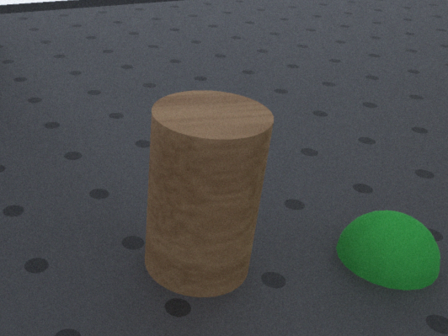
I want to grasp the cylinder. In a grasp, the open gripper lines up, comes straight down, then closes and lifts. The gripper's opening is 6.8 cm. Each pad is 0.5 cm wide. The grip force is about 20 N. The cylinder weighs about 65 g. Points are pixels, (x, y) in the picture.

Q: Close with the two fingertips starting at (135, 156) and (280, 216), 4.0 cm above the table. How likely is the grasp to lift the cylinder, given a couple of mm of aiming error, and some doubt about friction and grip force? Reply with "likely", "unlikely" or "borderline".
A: likely
